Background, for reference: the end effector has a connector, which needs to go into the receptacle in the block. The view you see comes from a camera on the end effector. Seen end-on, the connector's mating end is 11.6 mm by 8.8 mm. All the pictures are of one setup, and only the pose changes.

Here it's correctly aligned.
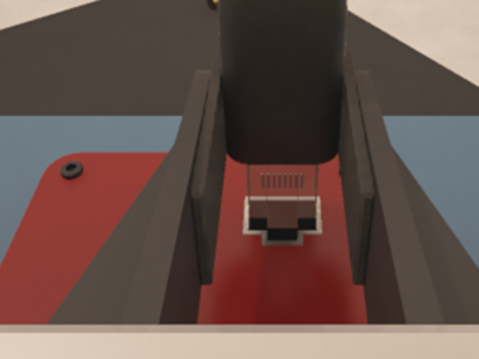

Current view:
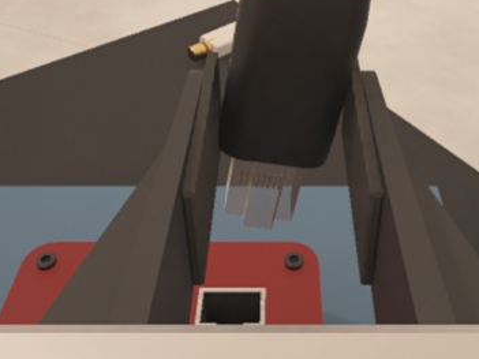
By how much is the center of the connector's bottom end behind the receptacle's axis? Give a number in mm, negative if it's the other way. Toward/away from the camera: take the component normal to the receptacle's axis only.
-0.7
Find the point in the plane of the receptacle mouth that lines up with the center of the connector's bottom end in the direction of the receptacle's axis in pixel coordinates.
(261, 307)

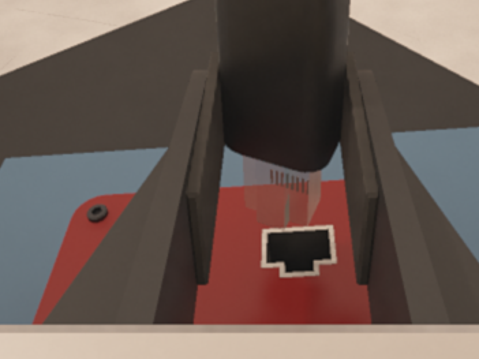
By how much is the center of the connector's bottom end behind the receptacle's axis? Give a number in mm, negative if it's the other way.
-0.3
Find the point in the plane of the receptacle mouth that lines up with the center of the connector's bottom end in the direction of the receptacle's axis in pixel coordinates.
(287, 248)

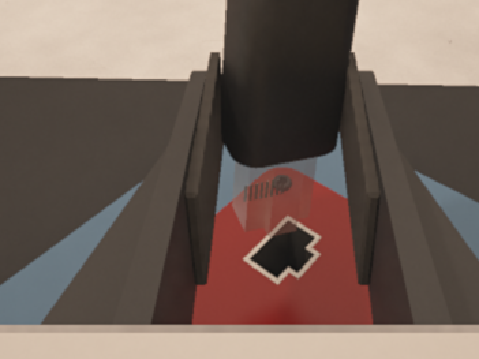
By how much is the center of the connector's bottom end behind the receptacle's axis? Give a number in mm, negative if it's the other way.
-5.6
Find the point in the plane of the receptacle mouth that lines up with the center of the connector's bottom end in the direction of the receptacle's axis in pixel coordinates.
(271, 273)

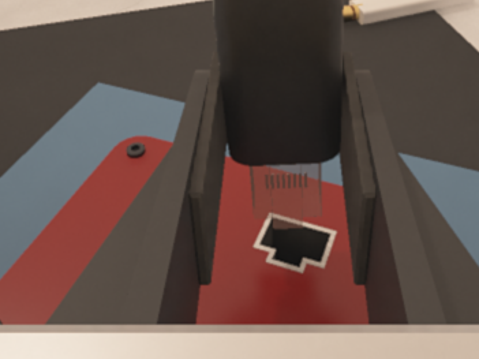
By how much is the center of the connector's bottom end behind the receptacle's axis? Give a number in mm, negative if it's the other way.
-1.6
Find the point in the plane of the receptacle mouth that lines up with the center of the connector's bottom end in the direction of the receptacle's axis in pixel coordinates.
(287, 246)

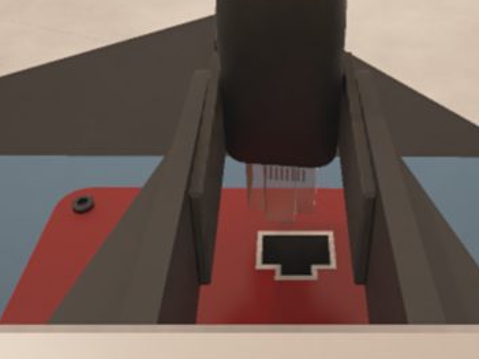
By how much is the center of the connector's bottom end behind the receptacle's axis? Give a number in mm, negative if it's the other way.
5.3
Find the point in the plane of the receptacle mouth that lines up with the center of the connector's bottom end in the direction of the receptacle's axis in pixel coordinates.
(282, 227)

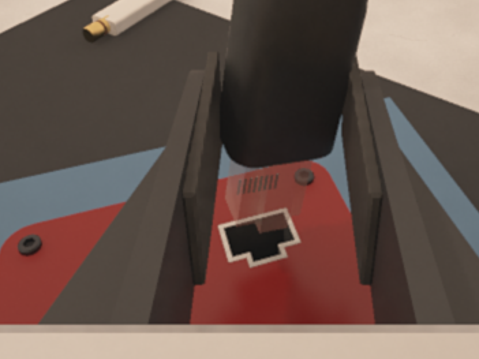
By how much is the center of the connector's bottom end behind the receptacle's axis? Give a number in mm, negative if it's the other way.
-3.0
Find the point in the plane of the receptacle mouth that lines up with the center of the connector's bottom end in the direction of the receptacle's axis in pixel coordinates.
(263, 247)

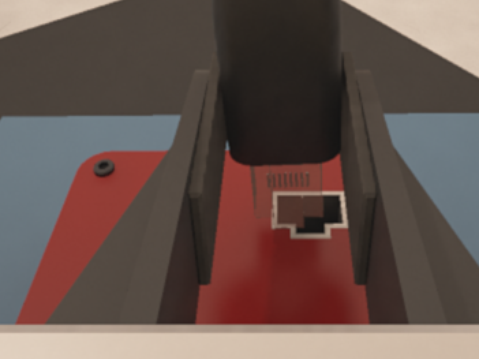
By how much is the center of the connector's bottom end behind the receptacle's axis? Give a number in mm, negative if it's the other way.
-3.2
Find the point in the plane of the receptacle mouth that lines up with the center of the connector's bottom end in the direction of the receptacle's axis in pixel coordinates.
(288, 223)
